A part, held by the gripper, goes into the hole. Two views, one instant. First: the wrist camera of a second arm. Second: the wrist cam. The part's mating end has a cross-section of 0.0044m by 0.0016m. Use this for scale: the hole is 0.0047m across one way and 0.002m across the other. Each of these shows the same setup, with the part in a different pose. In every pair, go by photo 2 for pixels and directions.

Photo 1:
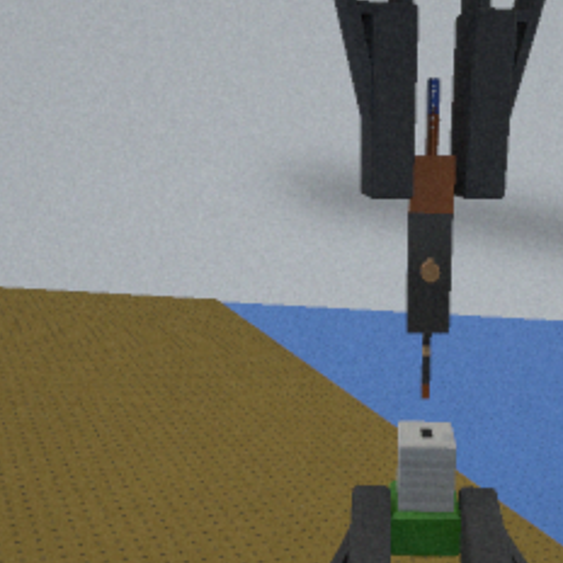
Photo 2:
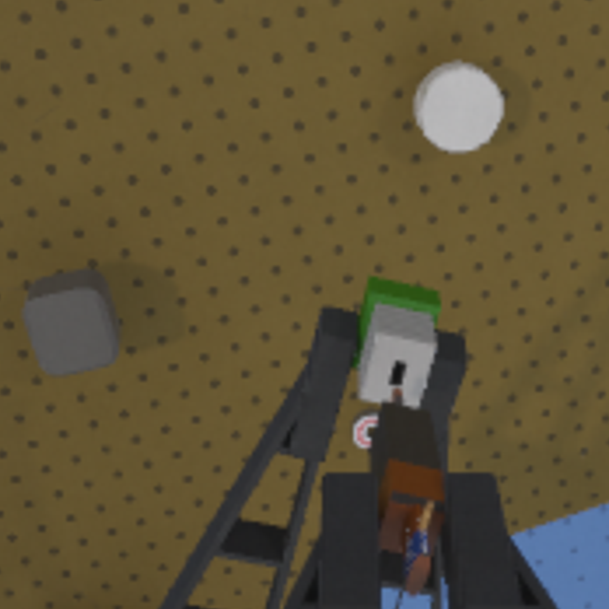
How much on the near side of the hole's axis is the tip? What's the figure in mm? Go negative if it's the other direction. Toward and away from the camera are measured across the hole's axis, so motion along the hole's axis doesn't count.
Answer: -0.8

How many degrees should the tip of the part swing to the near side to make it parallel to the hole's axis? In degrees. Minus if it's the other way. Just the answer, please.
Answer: 5

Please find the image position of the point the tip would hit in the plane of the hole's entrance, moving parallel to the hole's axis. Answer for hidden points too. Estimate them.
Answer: [393, 378]

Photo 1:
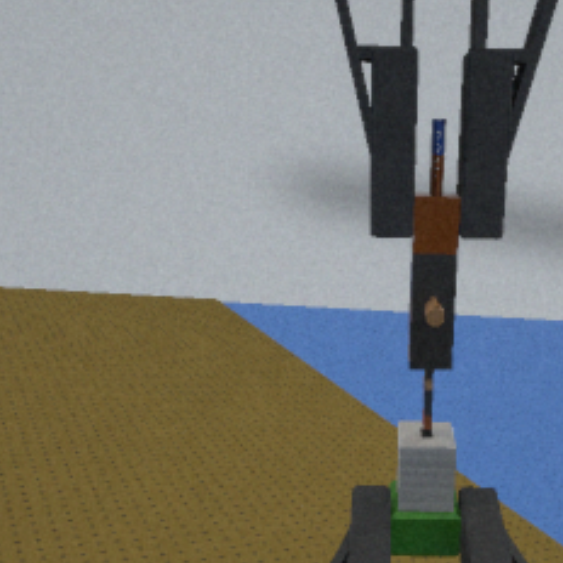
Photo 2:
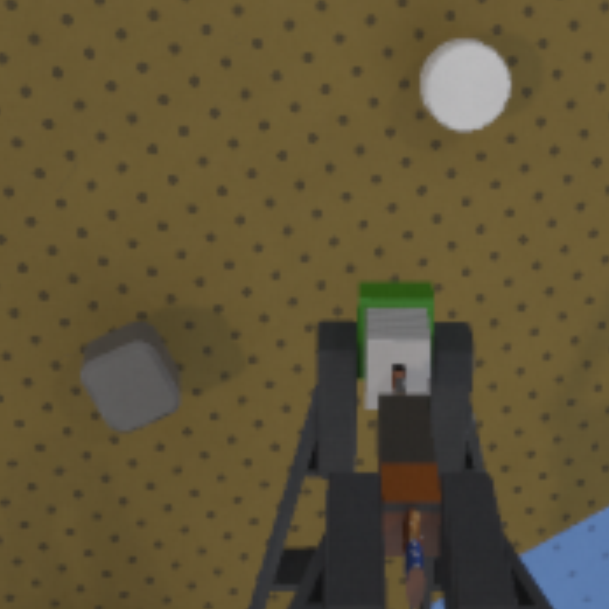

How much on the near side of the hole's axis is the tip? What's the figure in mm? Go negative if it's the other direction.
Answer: 0.0

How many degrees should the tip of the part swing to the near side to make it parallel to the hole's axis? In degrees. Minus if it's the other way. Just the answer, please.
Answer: 0

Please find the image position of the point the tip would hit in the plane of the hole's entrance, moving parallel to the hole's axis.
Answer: [398, 376]
